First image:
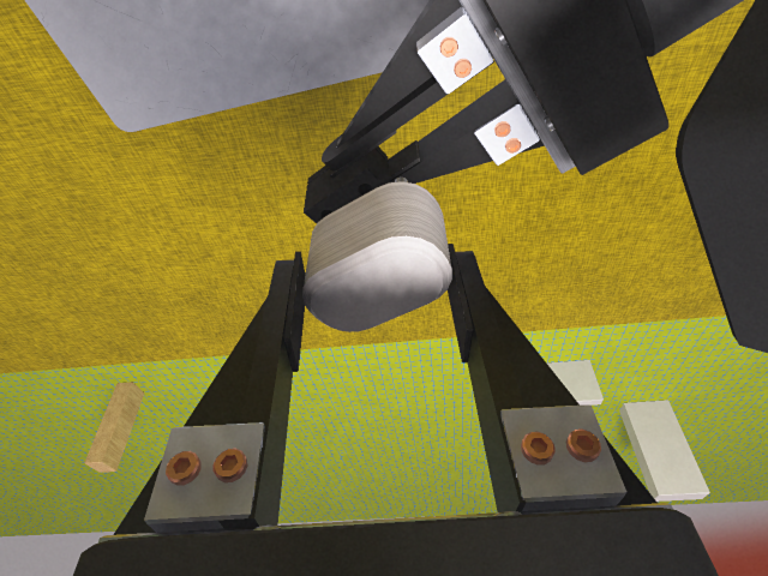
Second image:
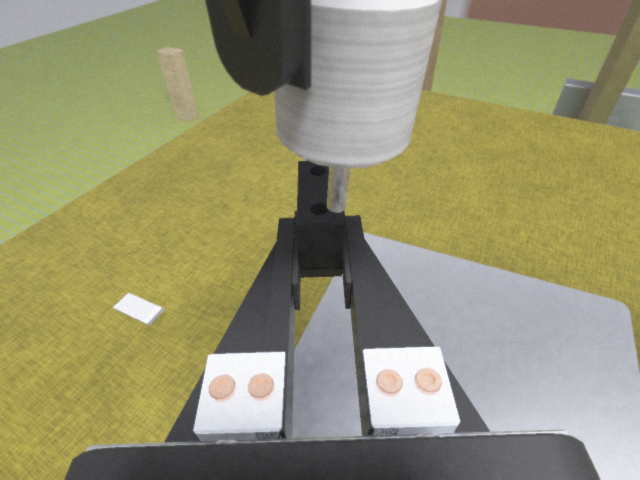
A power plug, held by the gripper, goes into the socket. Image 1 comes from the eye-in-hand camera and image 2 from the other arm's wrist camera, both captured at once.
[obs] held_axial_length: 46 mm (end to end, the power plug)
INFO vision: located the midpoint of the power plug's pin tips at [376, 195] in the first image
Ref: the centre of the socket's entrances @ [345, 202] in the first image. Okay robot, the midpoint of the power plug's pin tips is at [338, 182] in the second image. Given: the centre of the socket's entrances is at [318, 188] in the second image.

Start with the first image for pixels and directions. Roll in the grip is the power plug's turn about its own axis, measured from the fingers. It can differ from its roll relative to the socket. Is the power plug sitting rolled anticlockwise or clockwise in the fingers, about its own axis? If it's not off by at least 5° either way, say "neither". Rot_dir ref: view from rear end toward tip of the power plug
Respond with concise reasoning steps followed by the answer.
Across its tip, its midline runs from [347, 211] to [406, 179]
Square in the fingers, that would run from [341, 196] to [411, 194]
So it's rolled about 31° anticlockwise
Answer: anticlockwise
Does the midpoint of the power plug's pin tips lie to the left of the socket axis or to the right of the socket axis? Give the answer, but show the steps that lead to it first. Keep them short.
Tip at [376, 195], socket at [345, 202]
Gap along the axis ≈ 15.7 mm
Pushed straight in, it lands at [375, 168]
Its miss has a component of 29.2 px to the right
Scale that way ≈ 2.75 px/mm
Offset = 29.2 / 2.75 = 10.6 mm
Answer: right
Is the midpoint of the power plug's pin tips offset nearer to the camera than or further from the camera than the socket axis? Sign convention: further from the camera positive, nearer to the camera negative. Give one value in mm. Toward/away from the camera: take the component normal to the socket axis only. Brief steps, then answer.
The first image: tip at [376, 195], socket at [345, 202]
The second image: tip at [338, 182], socket at [318, 188]
Let g be the gap along the axis, d the offset away from the first image's camera, and s the offset to the right in the first image
s ≈ 10.6 mm
In the first image it looks -2.9 mm out along the axis: 0.62 g + 0.79 d - 0.04 s = -2.9
In the second image it looks 4.8 mm across the axis (right is positive): -0.76 d - 0.65 s = 4.8
Solving: g = 15.6 mm, d = -15.4 mm
Answer: -15.4
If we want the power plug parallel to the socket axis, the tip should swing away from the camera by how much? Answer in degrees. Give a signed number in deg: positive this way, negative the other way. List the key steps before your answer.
If it were straight, the power plug would be seen about 37° from end-on
It's seen about 34° from end-on
Its rear end leans 37 - 34 = 3° nearer to the camera, so its tip points further from the camera
Answer: -3
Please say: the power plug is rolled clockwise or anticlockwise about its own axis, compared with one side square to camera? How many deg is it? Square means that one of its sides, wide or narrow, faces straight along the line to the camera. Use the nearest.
anticlockwise, 34°
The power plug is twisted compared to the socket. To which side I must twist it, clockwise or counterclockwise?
Counterclockwise
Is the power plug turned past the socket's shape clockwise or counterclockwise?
clockwise
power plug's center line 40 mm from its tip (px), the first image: [375, 279]
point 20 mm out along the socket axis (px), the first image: [344, 238]
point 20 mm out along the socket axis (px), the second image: [316, 129]
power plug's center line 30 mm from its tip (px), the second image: [349, 54]
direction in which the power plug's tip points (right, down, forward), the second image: [-0.04, 0.69, 0.72]
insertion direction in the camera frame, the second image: [0.02, 0.71, 0.70]
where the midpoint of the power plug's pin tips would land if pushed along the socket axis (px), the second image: [337, 228]
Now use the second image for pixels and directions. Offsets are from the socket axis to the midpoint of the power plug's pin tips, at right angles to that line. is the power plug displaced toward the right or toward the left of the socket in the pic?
toward the right
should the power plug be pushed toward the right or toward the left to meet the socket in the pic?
toward the left
